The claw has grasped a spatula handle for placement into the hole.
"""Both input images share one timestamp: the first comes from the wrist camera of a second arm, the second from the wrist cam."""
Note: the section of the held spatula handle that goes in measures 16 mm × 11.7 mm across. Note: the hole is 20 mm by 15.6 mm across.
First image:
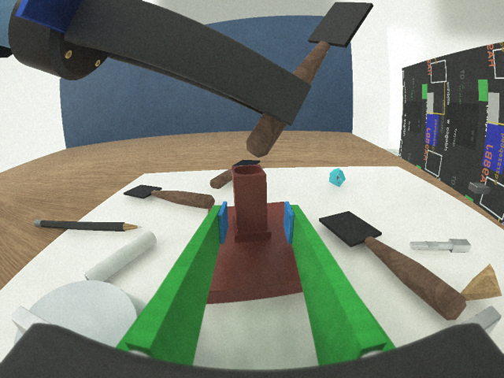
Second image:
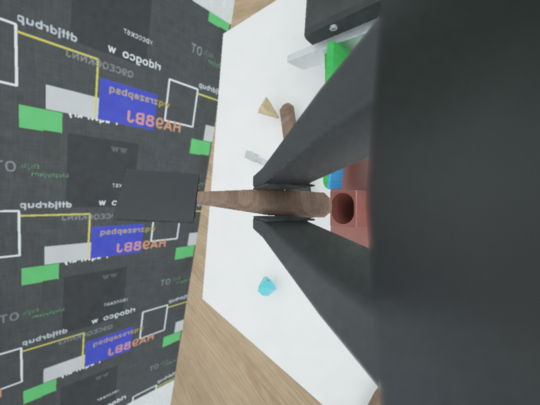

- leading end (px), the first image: (252, 153)
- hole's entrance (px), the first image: (247, 169)
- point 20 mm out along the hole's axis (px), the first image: (246, 136)
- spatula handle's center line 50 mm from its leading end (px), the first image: (300, 80)
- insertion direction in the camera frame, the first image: [0.04, 0.94, 0.34]
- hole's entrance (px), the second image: (342, 208)
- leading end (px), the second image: (329, 205)
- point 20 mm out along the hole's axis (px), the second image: (325, 209)
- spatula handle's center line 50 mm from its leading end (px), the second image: (248, 200)
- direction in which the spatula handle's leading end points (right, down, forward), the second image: [0.98, 0.06, 0.17]
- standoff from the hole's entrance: 10.1 mm
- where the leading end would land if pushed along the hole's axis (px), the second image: (337, 205)
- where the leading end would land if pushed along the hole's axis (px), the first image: (253, 170)
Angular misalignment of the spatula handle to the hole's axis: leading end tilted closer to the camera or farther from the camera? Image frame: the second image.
closer
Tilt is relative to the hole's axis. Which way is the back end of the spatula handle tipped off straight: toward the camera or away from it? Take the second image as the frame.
The back end is tipped away from the camera.
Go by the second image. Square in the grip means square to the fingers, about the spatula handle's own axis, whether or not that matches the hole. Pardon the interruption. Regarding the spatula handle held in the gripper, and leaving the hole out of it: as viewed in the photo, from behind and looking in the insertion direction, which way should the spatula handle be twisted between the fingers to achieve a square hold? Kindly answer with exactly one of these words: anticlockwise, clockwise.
clockwise
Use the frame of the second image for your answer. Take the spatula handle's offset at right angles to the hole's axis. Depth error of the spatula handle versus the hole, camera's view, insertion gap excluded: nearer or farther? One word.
farther
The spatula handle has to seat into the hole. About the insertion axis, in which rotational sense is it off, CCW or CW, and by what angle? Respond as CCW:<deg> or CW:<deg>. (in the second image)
CCW:26.1
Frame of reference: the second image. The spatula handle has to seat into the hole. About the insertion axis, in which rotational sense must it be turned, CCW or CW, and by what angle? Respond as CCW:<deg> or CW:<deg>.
CW:26.1
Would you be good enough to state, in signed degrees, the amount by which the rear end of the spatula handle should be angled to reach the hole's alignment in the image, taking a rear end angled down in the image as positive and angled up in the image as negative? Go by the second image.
+4.3°
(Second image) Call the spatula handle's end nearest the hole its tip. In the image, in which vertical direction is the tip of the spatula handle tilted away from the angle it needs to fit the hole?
Down
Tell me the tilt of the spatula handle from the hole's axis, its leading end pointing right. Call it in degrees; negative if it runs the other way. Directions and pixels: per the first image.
-34.2
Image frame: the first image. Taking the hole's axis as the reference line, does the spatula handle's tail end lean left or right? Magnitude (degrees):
right, 34.2°
